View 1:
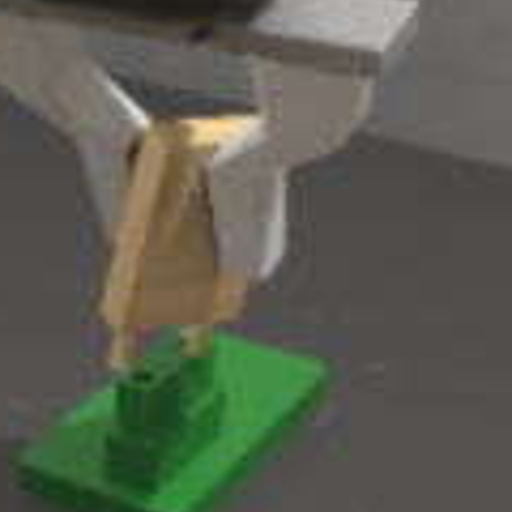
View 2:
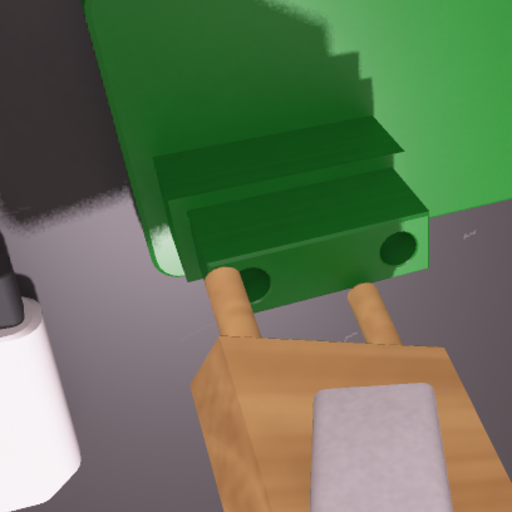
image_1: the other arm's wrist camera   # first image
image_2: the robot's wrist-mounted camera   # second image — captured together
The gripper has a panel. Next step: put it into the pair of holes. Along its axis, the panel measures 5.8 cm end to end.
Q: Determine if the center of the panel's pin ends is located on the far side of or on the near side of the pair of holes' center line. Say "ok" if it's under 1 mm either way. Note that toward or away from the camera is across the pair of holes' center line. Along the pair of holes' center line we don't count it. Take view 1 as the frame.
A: near side
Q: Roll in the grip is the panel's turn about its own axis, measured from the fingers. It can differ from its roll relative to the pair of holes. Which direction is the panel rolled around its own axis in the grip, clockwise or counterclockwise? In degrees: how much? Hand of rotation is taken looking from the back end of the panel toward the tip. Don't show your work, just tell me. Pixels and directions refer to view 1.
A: 28 degrees clockwise
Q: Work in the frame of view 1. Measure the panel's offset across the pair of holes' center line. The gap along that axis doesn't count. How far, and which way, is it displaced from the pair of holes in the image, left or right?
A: 2.4 mm left
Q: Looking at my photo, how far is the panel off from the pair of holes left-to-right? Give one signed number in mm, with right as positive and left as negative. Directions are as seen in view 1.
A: -2.4 mm
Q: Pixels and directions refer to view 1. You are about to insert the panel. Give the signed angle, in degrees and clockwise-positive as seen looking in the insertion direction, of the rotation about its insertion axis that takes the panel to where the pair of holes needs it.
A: -28°
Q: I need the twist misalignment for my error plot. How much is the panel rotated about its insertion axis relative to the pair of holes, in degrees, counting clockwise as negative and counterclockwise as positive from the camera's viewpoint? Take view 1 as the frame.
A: -28°
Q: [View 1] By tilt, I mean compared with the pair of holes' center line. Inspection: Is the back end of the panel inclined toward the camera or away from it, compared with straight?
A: The back end is inclined 9° toward the camera.
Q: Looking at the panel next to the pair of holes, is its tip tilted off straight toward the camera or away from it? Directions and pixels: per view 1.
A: Its tip is tilted off away from the camera.
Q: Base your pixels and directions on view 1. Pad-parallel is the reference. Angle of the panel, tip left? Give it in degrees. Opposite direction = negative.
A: 15
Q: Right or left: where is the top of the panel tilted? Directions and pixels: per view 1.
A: right
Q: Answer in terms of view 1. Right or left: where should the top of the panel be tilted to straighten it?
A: left
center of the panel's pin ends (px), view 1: (157, 360)
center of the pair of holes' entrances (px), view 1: (167, 358)
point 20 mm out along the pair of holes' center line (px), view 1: (169, 277)
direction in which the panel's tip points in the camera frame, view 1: [-0.25, 0.74, 0.62]
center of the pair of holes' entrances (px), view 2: (327, 267)
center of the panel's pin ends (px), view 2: (295, 283)
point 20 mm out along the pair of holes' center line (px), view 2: (383, 364)
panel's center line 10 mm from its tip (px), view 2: (319, 345)
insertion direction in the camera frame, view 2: [-0.40, -0.58, 0.71]
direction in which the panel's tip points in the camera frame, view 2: [-0.37, -0.76, 0.53]
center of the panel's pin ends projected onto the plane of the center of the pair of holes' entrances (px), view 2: (291, 276)
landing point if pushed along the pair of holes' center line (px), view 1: (157, 366)
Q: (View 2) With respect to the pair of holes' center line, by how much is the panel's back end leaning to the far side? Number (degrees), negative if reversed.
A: 14
